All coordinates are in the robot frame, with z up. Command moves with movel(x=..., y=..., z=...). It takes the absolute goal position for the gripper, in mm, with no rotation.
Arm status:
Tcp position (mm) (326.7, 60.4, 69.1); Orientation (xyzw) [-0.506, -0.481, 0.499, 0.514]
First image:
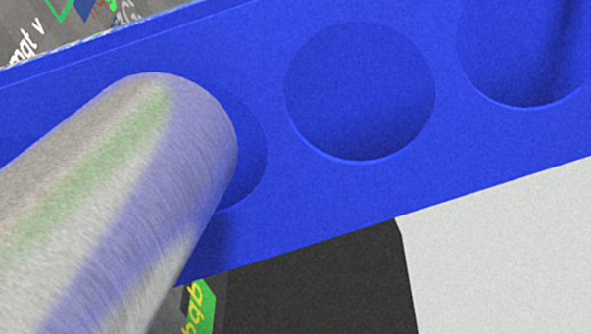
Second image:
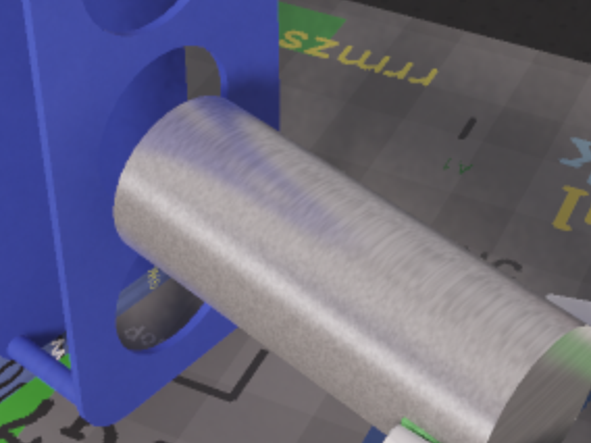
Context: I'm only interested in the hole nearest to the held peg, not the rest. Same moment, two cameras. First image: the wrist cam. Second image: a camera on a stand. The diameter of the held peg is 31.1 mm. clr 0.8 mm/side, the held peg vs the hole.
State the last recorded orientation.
[-0.506, -0.481, 0.499, 0.514]
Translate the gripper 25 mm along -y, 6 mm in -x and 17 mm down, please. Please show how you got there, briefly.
Now at (326.7, 60.4, 69.1)
Move by (-6.0, -25.0, -17.0)
x: 326.7 - 6.0 = 320.7
y: 60.4 - 25.0 = 35.4
z: 69.1 - 17.0 = 52.1
So: movel(x=320.7, y=35.4, z=52.1)
